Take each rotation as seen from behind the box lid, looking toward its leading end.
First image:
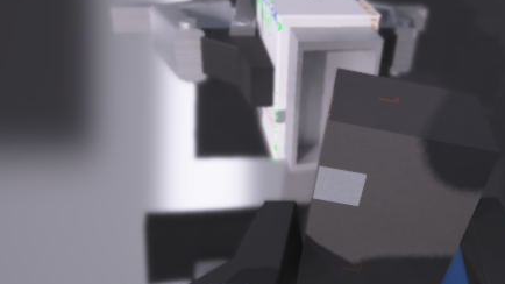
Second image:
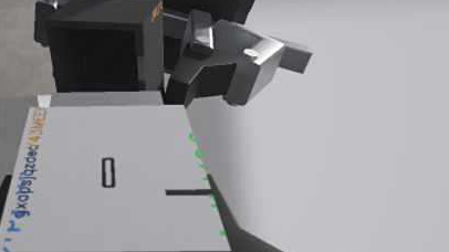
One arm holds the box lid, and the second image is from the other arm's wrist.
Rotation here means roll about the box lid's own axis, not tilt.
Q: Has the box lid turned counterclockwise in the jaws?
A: No
